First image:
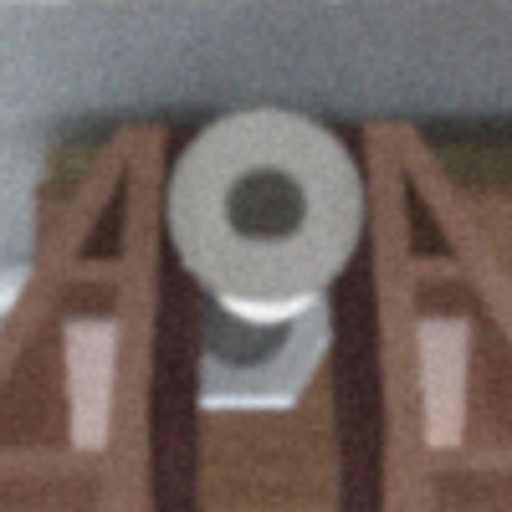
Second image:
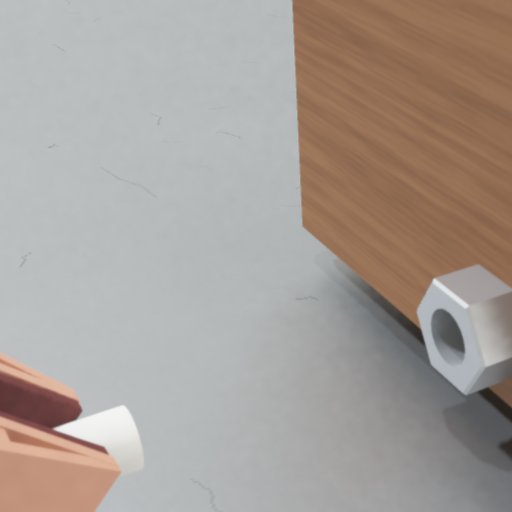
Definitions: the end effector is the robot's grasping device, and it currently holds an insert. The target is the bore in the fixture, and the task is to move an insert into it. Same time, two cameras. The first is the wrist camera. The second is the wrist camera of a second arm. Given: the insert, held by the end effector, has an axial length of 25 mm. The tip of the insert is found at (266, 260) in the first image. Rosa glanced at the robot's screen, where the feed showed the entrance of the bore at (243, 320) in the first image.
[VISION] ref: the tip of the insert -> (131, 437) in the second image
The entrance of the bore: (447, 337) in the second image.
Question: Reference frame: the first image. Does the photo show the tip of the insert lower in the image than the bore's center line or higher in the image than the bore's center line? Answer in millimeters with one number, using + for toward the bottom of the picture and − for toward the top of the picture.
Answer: 0.0

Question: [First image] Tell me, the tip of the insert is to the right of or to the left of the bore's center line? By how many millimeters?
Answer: right, 1.9 mm

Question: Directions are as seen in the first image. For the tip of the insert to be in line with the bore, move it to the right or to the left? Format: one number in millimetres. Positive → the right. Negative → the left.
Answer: -1.9
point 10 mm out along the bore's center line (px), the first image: (241, 308)
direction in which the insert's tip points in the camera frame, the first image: [0.02, 0.13, 0.99]
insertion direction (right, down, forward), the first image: [0.02, 0.13, 0.99]
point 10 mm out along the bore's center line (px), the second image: (382, 360)
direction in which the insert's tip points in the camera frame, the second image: [0.86, -0.24, 0.45]
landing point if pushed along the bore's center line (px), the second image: (439, 330)
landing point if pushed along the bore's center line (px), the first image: (266, 319)

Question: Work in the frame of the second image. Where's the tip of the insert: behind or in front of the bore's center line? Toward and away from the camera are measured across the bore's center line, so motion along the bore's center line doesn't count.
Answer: behind

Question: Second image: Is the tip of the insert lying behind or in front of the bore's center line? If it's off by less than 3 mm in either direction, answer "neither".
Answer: neither
